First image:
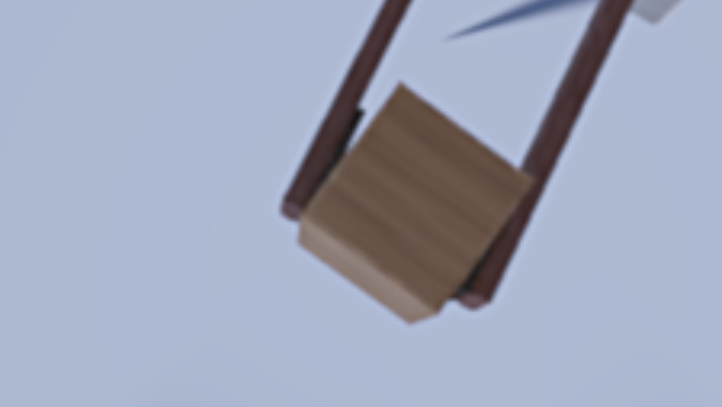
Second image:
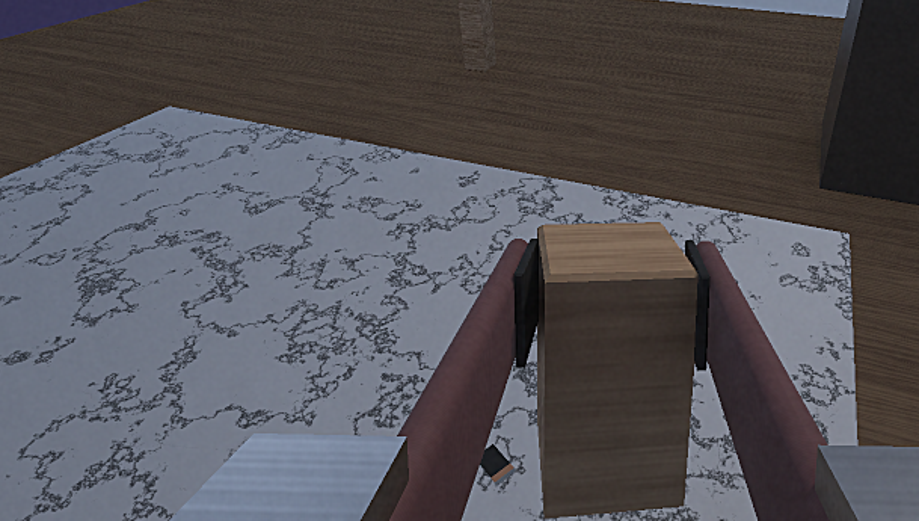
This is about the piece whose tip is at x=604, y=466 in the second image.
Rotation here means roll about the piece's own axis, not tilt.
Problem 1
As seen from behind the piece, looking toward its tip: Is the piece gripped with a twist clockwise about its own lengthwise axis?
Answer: No

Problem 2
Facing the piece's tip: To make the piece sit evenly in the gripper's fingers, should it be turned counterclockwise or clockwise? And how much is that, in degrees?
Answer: 9 deg counterclockwise

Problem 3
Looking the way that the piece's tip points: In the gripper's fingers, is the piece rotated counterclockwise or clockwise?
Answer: Counterclockwise
